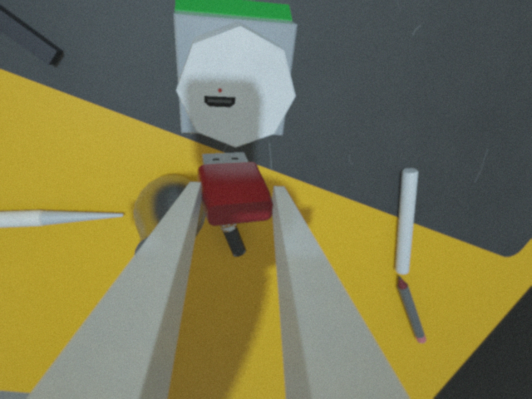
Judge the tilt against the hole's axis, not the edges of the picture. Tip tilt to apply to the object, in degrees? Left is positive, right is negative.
-7°
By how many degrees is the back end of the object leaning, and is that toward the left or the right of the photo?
7°, toward the right.
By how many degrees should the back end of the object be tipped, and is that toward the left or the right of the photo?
7°, toward the left.
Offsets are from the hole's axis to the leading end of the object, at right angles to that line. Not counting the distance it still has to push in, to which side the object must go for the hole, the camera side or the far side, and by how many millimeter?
To the camera side, 1 mm.
